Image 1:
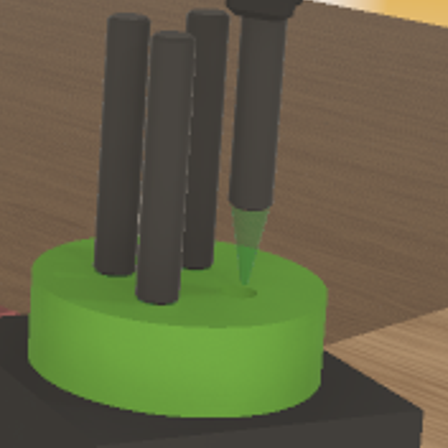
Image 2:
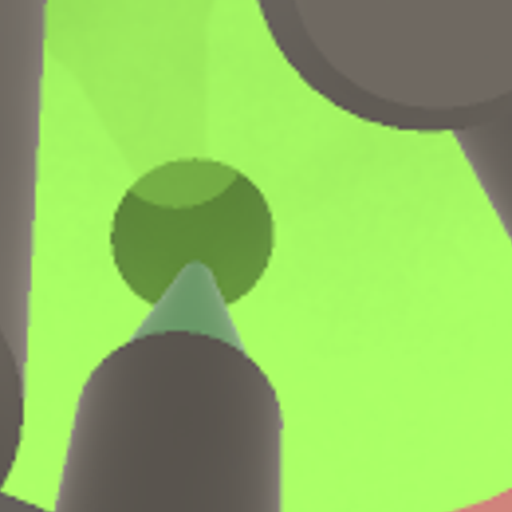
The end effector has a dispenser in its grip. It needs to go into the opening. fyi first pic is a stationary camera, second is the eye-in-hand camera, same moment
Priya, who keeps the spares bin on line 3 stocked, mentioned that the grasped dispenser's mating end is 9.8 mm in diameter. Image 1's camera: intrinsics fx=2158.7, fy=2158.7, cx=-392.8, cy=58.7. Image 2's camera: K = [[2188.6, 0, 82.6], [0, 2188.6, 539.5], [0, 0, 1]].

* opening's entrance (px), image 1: (236, 291)
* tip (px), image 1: (244, 283)
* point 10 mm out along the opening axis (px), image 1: (239, 255)
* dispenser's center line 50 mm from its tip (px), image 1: (257, 103)
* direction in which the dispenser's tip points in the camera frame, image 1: [0.02, 0.95, 0.31]
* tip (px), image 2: (196, 276)
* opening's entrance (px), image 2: (192, 237)
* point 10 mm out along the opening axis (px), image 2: (200, 291)
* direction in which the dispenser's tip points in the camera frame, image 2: [0.09, -0.46, 0.88]
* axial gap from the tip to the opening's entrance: 2.6 mm
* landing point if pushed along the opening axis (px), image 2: (194, 262)
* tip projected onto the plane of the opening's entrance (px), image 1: (243, 292)
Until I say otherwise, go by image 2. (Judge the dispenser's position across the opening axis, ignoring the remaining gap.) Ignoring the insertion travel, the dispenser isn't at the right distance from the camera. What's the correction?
Bring it closer to the camera.
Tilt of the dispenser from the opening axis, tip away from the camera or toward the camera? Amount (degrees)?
0°
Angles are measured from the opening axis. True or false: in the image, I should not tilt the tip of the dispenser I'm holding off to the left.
False
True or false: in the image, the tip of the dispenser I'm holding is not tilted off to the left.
True
